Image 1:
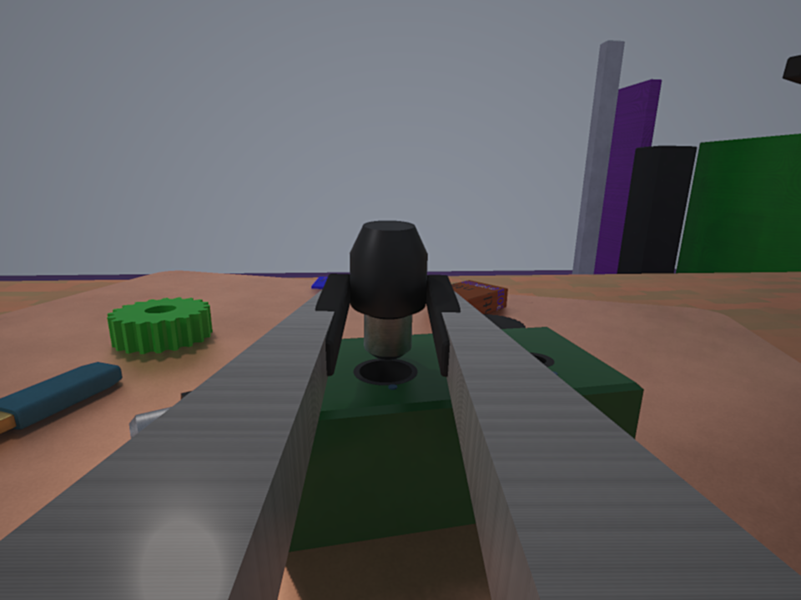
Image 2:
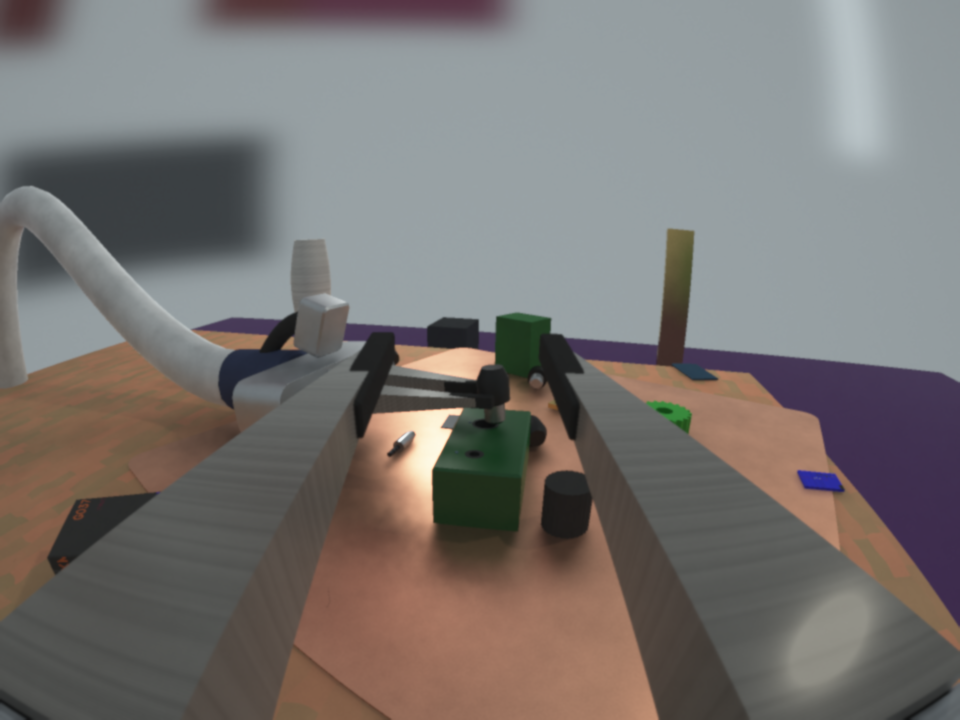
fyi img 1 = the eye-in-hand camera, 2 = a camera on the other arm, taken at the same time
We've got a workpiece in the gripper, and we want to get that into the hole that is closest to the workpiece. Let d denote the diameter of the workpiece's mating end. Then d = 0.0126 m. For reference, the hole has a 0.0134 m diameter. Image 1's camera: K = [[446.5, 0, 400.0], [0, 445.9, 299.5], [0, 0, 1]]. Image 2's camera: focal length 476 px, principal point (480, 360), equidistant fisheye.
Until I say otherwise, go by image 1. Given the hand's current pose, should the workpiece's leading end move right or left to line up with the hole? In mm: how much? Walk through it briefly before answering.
Bottom at (387, 352), hole at (385, 370)
Gap along the axis ≈ 2.5 mm
Pushed straight in, it lands at (387, 360)
Its miss has a component of 2.0 px right
Scale that way ≈ 3.83 px/mm
Offset = 2.0 / 3.83 = 0.5 mm
Answer: 0.5 mm left

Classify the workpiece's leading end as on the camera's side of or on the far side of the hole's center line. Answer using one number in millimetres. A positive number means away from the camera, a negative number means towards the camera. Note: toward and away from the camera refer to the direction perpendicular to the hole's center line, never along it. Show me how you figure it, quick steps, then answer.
Image 1: bottom at (387, 352), hole at (385, 370)
Image 2: bottom at (495, 421), hole at (485, 423)
Let g be the gap along the axis, d the offset away from image 1's camera, and s the offset to the right in image 1
s ≈ 0.5 mm
In image 1 it looks 5.0 mm out along the axis: 0.91 g + 0.42 d = 5.0
In image 2 it looks 6.0 mm across the axis (right is positive): 0.95 d - 0.31 s = 6.0
Solving: g = 2.5 mm, d = 6.5 mm
Answer: 6.5

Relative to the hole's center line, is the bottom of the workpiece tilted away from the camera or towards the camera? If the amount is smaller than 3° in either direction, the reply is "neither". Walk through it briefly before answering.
Bottom at (387, 352)
30 mm back along its center line: (388, 241)
If it were straight, that would be at (388, 239)
The difference has a component of 1.5 px towards the camera
At about 0.58 px/mm, that's 1.5 / 0.58 = 2.6 mm
Its back end leans asin(2.6 / 30) = 5° that way, so its bottom points away from the camera
Answer: away

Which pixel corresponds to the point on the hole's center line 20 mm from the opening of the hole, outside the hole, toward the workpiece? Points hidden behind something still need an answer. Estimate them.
(386, 295)

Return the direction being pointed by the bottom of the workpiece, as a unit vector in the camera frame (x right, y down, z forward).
[-0.02, 0.94, 0.35]

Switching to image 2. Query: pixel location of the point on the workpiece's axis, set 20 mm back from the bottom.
(493, 390)

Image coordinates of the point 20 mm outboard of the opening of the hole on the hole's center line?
(486, 392)

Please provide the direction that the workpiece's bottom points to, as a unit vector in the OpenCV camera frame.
[0.07, 0.97, 0.24]

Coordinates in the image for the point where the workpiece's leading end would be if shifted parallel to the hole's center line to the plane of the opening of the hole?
(495, 425)

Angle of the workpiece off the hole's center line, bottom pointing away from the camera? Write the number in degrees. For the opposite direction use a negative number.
-1
